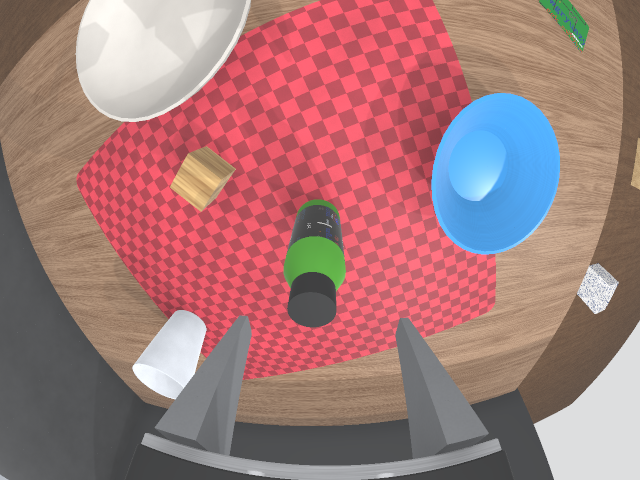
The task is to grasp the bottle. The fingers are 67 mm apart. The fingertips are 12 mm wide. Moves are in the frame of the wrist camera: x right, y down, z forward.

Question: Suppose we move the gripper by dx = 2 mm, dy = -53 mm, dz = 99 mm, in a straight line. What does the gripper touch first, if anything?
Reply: The bottle

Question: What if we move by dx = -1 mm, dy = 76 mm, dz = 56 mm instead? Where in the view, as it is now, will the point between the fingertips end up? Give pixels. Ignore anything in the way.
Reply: [321, 396]

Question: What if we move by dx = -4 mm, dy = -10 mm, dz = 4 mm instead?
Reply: [315, 303]
